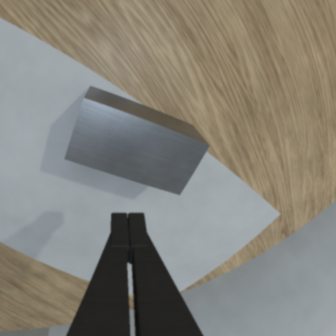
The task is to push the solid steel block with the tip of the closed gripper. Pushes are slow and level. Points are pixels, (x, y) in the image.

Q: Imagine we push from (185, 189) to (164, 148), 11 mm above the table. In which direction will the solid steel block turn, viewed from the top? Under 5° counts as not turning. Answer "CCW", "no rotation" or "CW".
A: CCW
